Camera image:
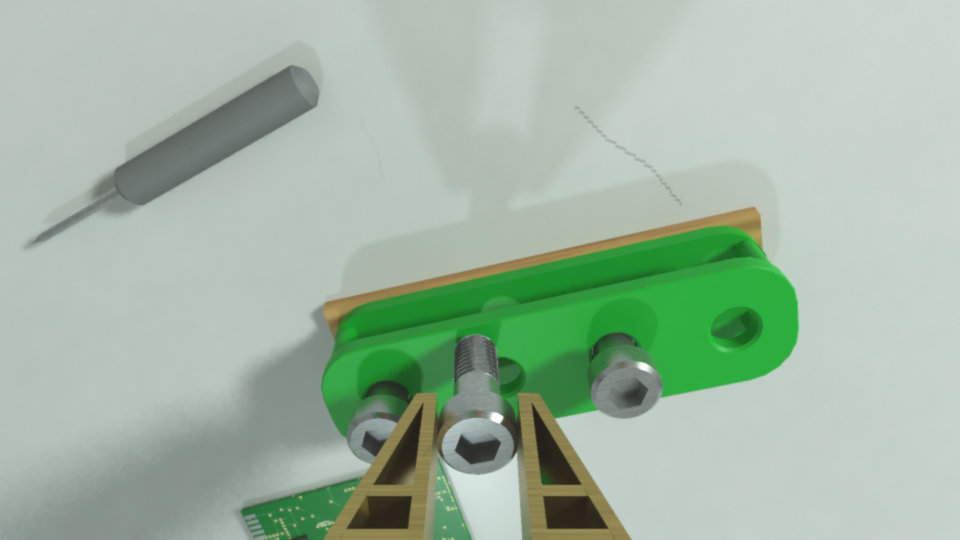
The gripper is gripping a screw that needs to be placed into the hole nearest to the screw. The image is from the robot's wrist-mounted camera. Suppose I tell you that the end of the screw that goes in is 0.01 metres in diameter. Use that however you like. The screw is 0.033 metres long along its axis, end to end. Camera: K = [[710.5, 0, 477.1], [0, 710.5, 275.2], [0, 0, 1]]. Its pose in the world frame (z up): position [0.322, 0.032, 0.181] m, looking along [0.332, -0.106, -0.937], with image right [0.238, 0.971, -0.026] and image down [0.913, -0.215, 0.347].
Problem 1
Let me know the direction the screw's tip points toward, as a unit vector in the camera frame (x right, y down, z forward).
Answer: [-0.01, -0.45, 0.90]
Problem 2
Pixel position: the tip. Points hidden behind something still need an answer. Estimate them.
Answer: (475, 351)
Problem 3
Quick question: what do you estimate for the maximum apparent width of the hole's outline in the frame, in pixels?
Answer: 46
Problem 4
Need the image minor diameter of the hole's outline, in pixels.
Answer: 38
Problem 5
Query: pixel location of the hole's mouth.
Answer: (499, 378)
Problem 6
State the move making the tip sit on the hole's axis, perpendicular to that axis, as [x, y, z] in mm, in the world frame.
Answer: [10.3, 3.3, -1.3]
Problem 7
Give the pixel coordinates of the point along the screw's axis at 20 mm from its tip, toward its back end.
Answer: (476, 404)
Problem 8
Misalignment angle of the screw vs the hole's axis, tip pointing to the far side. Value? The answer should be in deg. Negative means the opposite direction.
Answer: +1
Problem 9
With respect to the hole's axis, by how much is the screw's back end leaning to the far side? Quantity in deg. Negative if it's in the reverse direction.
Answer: -1
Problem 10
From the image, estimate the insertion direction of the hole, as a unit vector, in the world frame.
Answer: [-0.13, 0.00, -0.99]
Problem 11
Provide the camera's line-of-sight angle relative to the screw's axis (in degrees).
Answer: 33
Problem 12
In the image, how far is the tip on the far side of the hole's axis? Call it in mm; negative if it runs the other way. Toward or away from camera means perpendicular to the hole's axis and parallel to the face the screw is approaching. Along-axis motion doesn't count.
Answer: -10
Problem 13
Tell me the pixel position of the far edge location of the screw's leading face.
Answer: (476, 369)
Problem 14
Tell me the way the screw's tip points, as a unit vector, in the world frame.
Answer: [-0.11, -0.01, -0.99]
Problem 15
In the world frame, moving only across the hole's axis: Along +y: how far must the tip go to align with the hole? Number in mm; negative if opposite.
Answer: +3
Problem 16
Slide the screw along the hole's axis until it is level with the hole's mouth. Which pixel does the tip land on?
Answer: (475, 345)
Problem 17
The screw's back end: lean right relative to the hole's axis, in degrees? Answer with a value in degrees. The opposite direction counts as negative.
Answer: +1
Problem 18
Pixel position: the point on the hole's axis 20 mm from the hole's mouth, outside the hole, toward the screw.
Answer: (502, 433)
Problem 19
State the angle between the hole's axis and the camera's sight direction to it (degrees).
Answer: 36
